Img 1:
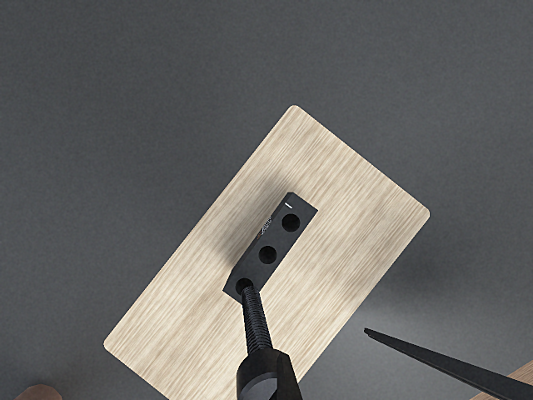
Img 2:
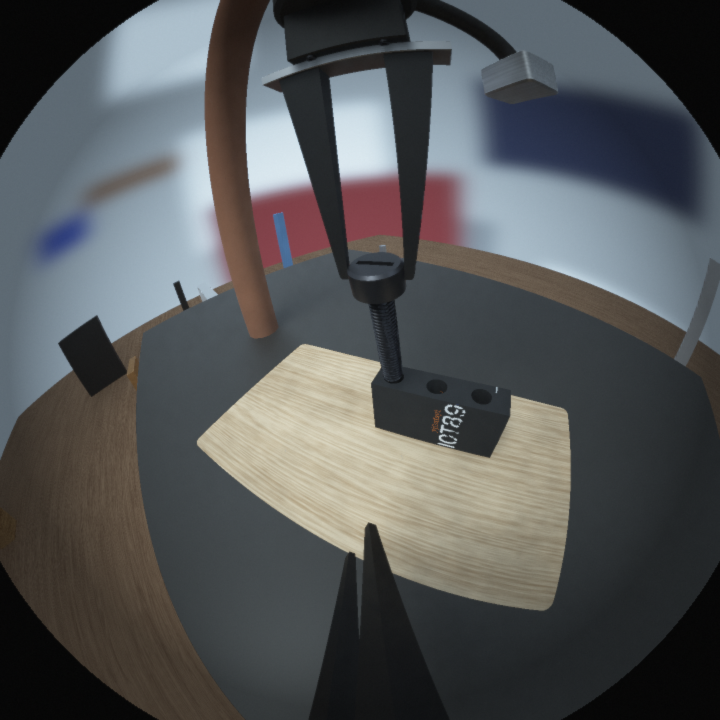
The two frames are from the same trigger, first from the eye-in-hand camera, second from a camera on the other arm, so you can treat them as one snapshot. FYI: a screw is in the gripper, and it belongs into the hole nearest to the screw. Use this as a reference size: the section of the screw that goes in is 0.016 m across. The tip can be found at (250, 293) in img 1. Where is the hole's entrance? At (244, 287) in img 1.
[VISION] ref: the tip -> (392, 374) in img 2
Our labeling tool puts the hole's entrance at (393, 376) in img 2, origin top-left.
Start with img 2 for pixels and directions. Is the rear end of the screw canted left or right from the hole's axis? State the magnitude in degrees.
Left, 4°
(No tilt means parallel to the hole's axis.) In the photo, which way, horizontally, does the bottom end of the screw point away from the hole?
Right
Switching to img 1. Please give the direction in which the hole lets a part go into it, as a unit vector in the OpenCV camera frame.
[0.00, 0.00, 1.00]
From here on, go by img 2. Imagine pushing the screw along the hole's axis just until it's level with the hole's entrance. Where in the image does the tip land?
(392, 381)
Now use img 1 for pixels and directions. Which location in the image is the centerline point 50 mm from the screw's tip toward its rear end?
(257, 336)
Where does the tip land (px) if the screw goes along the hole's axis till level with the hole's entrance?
(250, 289)
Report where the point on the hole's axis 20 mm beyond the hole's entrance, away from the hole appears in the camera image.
(242, 297)
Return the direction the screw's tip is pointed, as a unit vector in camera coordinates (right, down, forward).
[-0.17, -0.12, 0.98]
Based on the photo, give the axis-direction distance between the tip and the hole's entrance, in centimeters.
0.8 cm
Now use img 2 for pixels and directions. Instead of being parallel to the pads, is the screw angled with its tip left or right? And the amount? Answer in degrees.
Right, 2°
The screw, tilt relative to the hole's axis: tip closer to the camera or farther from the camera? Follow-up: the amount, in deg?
Farther, 12°
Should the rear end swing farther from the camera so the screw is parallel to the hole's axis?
Yes
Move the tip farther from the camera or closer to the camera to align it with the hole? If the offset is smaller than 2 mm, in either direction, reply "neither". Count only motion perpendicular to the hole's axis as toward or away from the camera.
Farther
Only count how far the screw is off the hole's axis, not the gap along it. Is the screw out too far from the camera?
No
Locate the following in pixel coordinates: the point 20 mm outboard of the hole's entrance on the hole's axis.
(393, 356)
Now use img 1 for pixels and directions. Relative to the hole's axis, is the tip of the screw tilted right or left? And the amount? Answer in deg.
Left, 11°
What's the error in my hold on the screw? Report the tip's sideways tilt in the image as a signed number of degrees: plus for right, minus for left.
-11°
